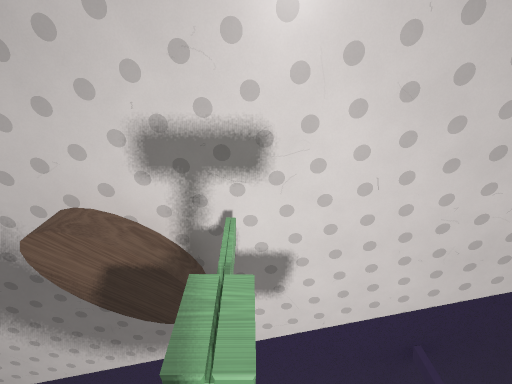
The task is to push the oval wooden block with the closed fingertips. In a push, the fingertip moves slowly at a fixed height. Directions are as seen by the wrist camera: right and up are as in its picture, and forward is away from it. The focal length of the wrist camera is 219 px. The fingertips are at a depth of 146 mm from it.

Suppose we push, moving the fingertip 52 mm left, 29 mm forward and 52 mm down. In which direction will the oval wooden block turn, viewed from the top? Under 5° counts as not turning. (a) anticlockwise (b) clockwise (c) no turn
b

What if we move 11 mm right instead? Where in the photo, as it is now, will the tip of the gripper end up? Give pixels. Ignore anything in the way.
(247, 231)

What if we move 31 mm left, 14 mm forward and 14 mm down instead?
(191, 246)

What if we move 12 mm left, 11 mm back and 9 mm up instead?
(209, 219)
